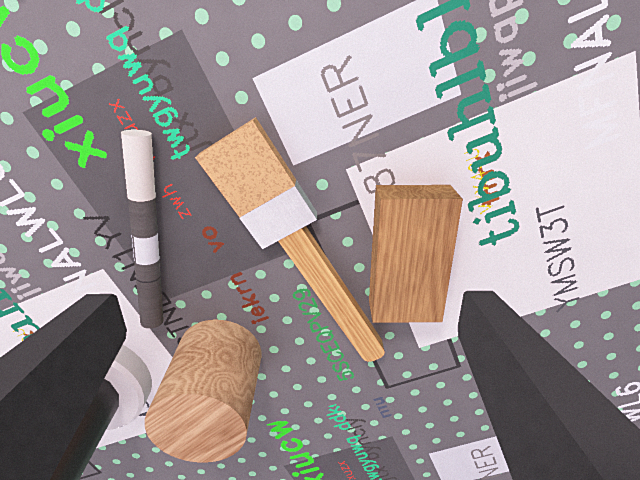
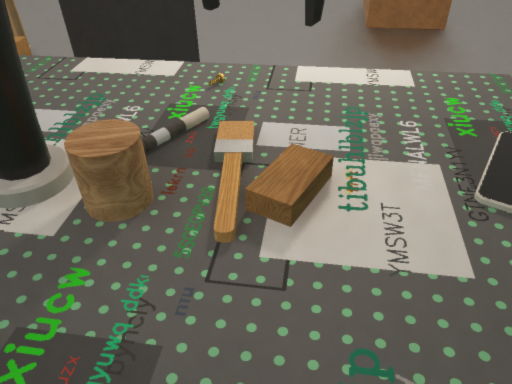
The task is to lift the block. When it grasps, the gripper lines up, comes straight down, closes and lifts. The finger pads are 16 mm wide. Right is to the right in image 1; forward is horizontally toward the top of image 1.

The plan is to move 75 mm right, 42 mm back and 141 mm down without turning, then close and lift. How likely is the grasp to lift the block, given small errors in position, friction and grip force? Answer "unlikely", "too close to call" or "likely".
likely

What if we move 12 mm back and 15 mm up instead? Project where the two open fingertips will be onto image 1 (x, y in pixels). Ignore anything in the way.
(107, 379) and (470, 376)

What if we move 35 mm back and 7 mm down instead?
(152, 378) and (438, 377)
